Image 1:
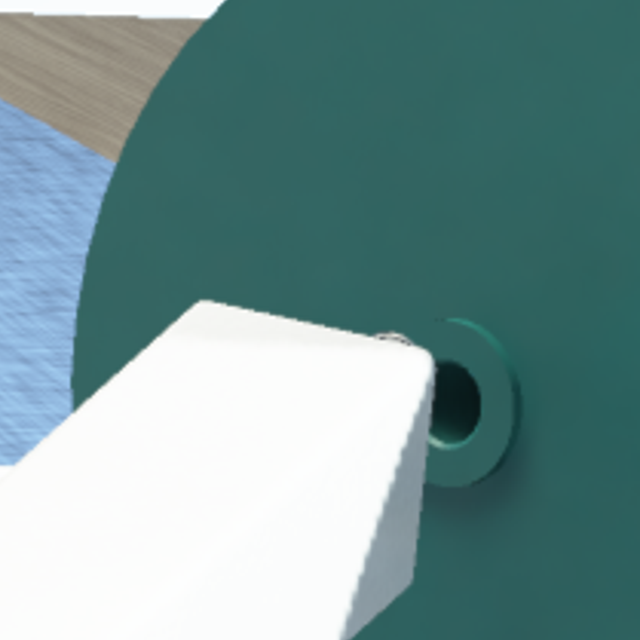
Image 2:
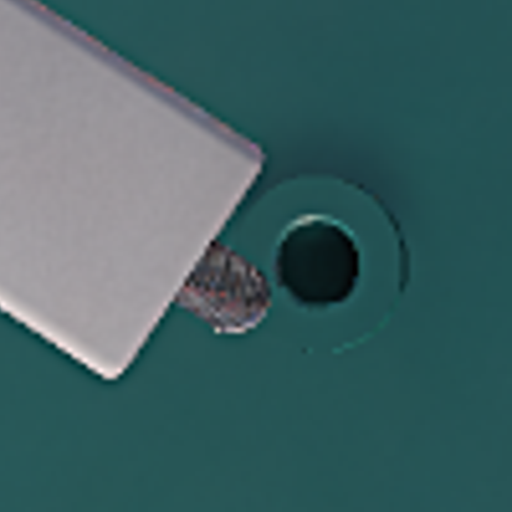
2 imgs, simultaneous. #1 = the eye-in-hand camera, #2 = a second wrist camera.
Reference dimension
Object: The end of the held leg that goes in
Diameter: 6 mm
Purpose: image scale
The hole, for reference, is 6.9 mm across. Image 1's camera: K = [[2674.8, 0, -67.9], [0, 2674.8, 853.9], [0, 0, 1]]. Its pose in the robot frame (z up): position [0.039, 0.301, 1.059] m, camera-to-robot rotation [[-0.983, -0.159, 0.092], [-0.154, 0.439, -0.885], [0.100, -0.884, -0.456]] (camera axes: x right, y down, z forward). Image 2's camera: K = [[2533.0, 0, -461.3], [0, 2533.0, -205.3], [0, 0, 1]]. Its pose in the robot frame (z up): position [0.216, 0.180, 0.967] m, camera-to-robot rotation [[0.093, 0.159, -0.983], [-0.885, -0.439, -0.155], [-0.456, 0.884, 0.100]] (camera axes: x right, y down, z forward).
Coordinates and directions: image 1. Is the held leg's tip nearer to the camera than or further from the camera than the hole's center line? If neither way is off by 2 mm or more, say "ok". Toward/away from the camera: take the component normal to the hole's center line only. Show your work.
Image 1: tip at (392, 364), hole at (446, 404)
Image 2: tip at (240, 300), hole at (316, 262)
Let g be the gap along the axis, d the offset away from image 1's camera, and s the offset downward in image 1
s ≈ -4.1 mm
In image 1 it looks 3.7 mm out along the axis: 0.64 g + 0.77 d + 0.01 s = 3.7
In image 2 it looks 5.1 mm out along the axis: 0.37 g - 0.92 d + 0.11 s = 5.1
Solving: g = 8.8 mm, d = -2.5 mm
So: Nearer

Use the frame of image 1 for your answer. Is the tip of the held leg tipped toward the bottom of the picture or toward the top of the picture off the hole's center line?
Up

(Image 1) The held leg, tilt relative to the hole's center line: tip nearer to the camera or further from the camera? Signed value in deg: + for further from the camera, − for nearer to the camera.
14

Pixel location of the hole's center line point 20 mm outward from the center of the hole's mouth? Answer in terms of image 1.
(289, 435)

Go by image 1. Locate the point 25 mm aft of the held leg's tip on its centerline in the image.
(264, 480)

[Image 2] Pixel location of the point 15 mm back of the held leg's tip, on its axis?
(130, 226)

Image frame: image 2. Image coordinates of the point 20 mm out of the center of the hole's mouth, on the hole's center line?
(217, 238)

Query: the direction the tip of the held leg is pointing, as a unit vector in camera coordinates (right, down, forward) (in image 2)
[0.71, 0.48, 0.51]

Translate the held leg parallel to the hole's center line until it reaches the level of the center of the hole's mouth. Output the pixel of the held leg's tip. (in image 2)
(283, 308)

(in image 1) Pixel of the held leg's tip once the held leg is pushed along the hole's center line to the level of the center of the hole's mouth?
(461, 352)

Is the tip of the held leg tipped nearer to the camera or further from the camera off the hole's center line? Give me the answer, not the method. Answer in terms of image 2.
Nearer
